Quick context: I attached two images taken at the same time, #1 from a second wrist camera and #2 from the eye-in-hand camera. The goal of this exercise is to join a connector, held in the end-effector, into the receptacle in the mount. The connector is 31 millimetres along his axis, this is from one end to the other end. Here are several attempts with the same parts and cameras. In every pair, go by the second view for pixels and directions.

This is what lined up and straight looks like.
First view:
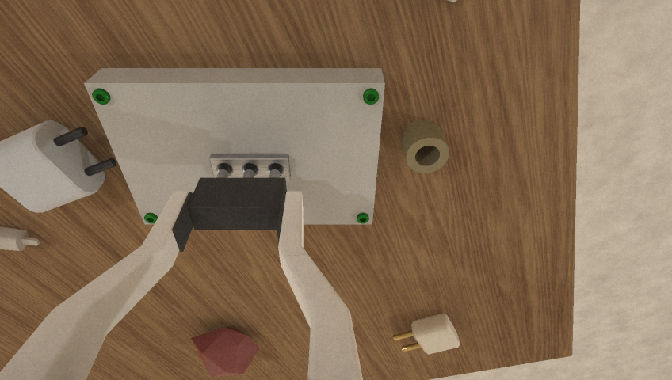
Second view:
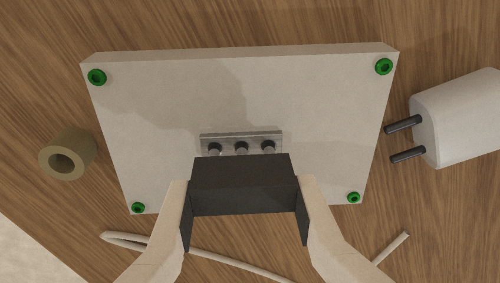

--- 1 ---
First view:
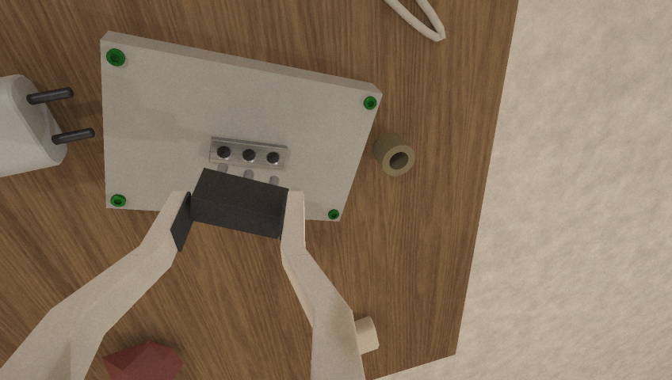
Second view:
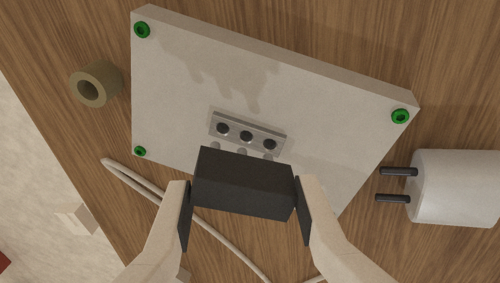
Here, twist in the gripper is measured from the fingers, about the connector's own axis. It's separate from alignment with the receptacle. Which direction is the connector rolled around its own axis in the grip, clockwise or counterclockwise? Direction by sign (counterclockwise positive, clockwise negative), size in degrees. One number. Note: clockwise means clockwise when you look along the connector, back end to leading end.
-18
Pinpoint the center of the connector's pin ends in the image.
(241, 151)

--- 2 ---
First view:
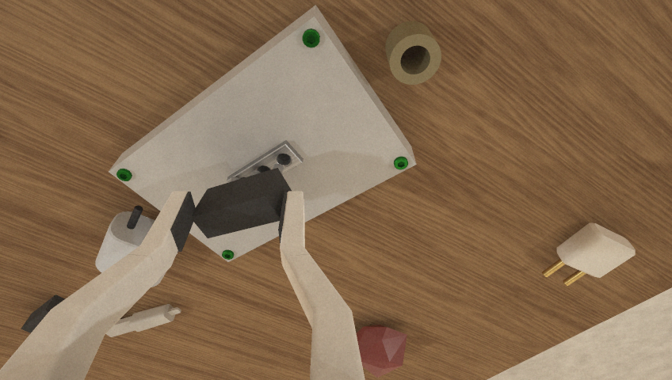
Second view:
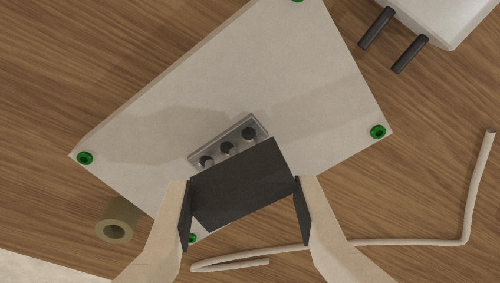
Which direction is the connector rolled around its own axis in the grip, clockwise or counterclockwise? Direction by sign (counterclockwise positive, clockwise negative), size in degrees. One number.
24
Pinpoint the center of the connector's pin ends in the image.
(234, 151)
